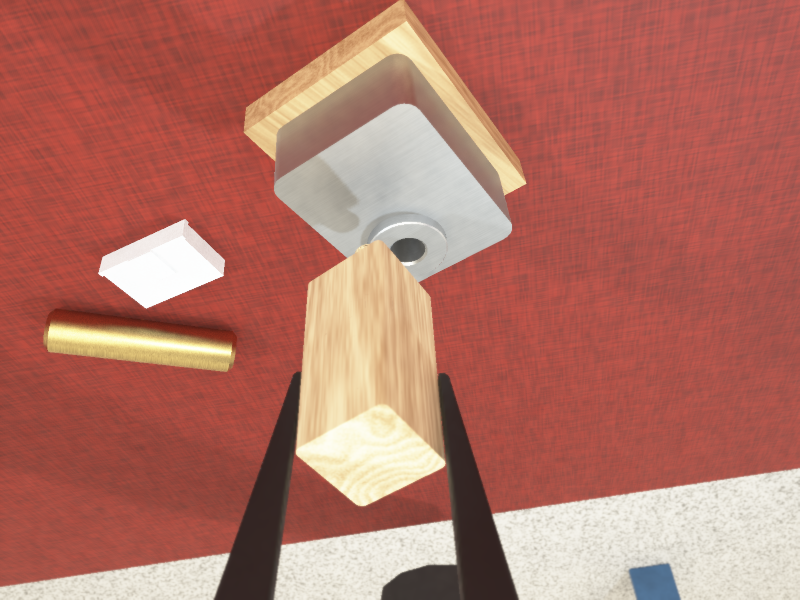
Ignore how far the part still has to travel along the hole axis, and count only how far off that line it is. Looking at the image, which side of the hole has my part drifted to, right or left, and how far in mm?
Left, 12.4 mm
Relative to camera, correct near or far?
Far
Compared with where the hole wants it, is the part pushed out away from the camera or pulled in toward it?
Pulled in
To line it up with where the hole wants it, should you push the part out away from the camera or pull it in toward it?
Push out
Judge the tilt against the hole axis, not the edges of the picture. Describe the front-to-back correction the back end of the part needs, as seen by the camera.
Leaning away from the camera
